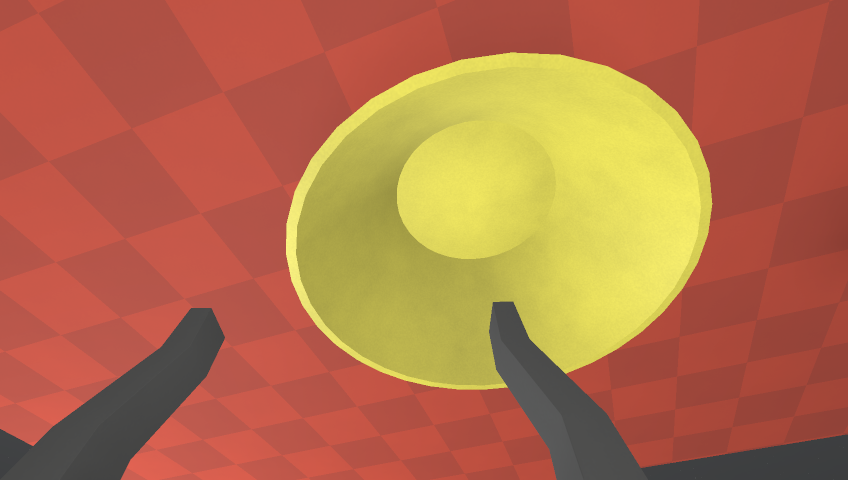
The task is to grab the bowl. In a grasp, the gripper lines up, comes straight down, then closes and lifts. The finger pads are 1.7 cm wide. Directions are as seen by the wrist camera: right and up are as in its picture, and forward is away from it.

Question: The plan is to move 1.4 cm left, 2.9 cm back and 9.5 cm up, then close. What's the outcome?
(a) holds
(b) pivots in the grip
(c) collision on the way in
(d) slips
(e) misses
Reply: c

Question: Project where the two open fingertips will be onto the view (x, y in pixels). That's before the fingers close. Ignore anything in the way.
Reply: (123, 30) and (460, 25)

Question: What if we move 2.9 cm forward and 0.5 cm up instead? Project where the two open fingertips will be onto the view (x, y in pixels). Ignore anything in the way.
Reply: (252, 298) and (479, 293)

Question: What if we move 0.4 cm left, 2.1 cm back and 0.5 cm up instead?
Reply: (172, 321) and (488, 314)

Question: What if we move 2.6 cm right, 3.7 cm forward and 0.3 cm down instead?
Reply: (315, 314) and (534, 309)

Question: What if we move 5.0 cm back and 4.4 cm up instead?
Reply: (114, 188) and (524, 180)

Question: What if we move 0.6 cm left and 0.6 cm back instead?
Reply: (193, 326) and (476, 320)

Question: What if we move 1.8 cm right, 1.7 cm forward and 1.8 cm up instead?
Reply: (282, 271) and (525, 266)

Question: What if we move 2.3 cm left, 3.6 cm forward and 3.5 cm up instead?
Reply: (209, 232) and (429, 228)
